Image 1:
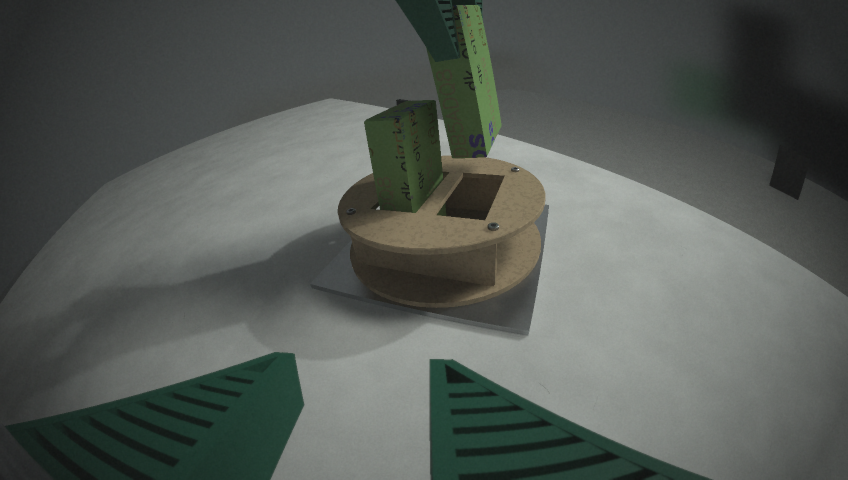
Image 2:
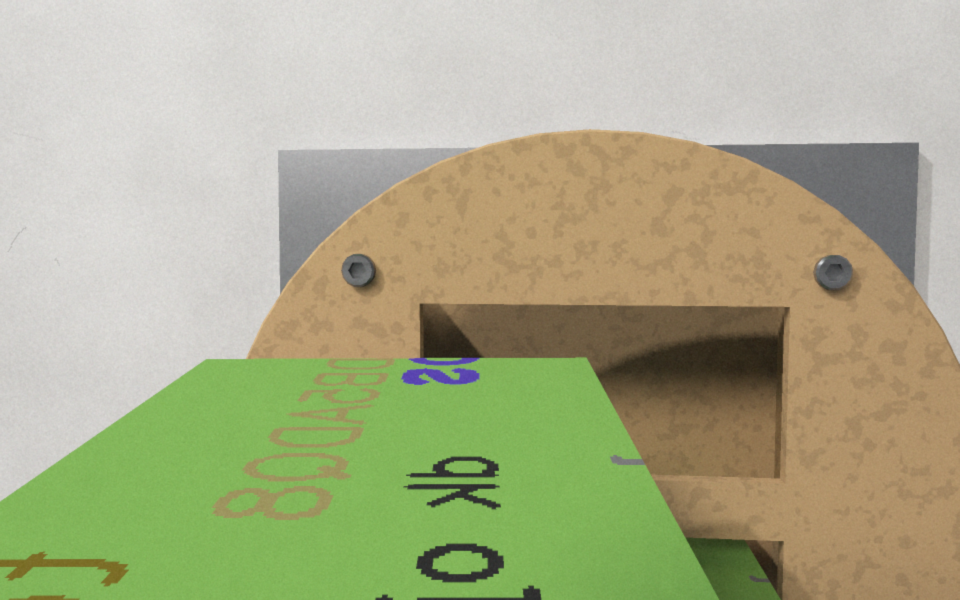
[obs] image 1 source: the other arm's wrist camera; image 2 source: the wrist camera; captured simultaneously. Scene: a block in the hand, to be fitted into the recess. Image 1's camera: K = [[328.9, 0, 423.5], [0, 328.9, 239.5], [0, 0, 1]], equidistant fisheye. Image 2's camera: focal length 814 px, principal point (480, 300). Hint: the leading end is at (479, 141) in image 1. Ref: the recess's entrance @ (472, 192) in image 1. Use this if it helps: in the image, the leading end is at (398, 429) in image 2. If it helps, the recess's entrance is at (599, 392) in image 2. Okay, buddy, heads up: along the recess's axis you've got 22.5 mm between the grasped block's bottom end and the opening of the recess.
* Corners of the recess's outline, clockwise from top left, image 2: (419, 303), (789, 306), (785, 484), (420, 472)

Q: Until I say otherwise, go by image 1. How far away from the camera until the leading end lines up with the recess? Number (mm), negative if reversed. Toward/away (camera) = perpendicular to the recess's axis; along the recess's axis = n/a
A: -28
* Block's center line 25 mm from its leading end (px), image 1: (472, 103)
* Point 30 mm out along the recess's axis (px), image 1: (470, 143)
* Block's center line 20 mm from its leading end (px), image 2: (380, 486)
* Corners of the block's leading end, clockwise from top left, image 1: (473, 128), (500, 127), (485, 157), (454, 158)

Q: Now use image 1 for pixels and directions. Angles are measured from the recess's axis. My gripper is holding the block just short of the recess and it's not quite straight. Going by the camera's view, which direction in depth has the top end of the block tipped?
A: Toward the camera

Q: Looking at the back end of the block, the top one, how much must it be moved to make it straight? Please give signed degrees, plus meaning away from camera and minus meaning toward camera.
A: +4°

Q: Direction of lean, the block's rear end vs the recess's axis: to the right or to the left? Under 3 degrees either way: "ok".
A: Left
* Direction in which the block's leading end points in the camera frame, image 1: [0.23, 0.78, 0.58]

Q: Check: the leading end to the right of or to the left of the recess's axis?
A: Right
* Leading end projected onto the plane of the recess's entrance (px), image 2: (426, 399)

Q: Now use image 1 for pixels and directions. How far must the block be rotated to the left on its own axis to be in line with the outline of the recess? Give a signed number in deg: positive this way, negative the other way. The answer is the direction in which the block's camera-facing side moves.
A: 0
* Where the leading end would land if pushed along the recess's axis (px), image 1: (480, 174)
